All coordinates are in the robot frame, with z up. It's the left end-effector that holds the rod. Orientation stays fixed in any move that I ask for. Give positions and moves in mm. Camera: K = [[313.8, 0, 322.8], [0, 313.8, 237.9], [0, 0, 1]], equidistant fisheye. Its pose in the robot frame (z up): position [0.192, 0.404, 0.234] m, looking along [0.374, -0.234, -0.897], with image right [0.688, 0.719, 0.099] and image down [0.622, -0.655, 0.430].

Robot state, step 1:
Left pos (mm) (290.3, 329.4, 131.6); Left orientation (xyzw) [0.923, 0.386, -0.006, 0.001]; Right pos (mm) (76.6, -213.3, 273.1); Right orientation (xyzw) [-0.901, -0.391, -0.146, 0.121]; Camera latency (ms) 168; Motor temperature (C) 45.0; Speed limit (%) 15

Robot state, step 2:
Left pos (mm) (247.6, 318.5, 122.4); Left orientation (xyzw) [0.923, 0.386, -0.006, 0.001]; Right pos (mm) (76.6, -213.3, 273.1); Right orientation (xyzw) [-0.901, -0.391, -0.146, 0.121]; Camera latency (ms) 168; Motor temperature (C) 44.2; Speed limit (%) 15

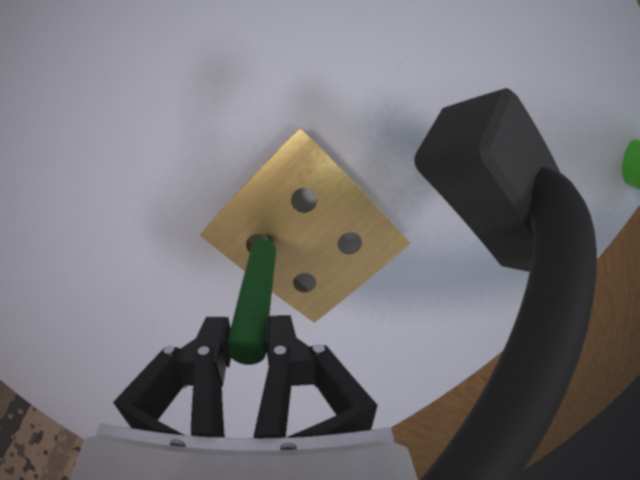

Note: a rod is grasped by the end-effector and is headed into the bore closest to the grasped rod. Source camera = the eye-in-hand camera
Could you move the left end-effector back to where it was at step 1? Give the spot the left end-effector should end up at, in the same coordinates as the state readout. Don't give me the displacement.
(290.3, 329.4, 131.6)
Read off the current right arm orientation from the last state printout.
[-0.901, -0.391, -0.146, 0.121]
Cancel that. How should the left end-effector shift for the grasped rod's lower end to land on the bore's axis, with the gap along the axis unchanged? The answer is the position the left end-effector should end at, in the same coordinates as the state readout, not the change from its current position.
(244.9, 314.4, 122.4)
